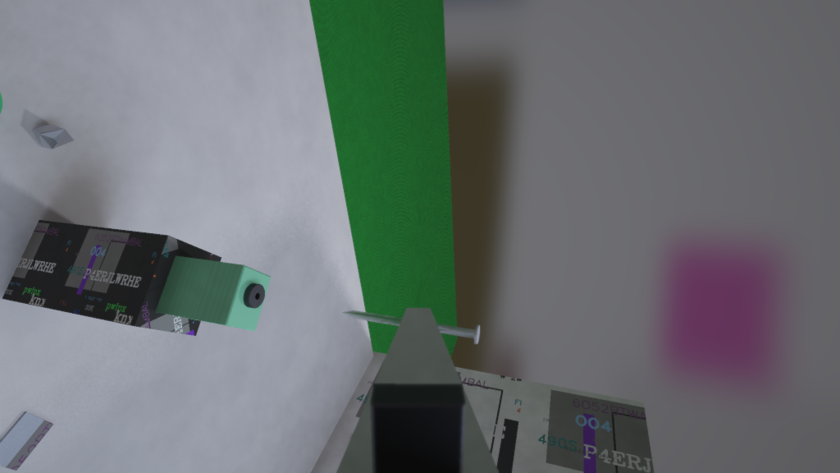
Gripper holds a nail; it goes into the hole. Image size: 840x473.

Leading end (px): (342, 312)
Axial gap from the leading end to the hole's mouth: 74.3 mm
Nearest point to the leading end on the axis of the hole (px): (369, 314)
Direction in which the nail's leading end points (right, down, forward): [-0.95, -0.09, 0.30]
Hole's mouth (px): (257, 296)
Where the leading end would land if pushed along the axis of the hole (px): (217, 292)
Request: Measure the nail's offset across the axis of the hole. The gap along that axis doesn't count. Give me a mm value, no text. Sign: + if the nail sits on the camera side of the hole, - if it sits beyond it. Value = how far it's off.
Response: 33.6
